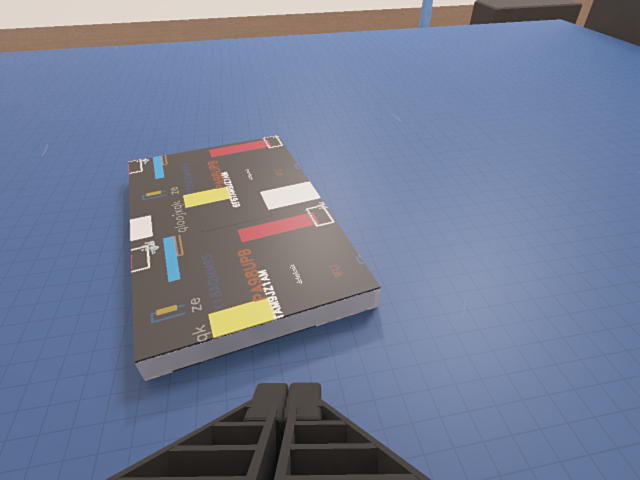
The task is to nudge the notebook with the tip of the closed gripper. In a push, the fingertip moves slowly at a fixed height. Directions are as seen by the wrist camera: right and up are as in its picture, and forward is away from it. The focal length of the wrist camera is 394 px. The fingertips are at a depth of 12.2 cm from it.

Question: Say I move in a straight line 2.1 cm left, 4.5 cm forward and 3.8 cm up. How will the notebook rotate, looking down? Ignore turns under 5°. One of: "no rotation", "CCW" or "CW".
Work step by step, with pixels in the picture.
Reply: The push goes from (289, 411) to (247, 275).
In the picture, it goes mostly up.
The center of mass is at (231, 221).
The push's line passes through the center of mass.
Pushing up, through the center of mass, slides it with almost no turn.
Answer: no rotation

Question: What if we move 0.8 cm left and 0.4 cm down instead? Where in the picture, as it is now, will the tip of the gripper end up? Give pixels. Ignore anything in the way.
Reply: (264, 423)

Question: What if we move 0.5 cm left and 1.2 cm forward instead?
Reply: (277, 396)
